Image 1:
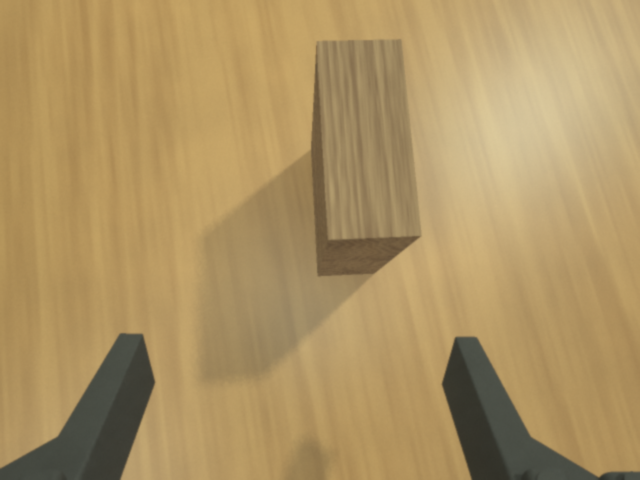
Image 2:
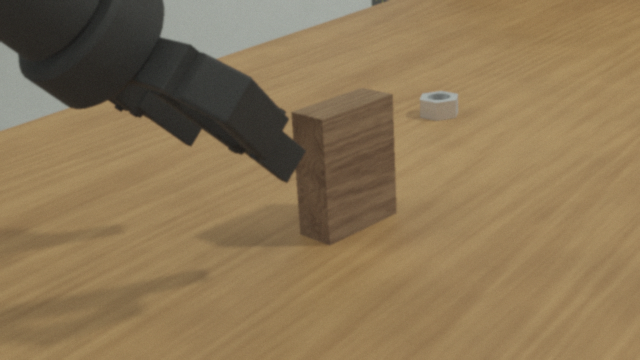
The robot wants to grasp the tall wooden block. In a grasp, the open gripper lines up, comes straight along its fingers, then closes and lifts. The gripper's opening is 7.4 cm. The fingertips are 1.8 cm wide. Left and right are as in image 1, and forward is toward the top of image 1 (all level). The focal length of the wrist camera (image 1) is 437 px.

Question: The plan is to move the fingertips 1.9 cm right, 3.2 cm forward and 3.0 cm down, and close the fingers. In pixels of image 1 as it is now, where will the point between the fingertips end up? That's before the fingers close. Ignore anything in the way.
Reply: (359, 253)

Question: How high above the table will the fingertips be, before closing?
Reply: 2.5 cm

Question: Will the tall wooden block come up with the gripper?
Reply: Yes.

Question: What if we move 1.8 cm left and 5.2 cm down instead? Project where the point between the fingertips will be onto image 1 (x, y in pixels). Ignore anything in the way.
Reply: (250, 351)
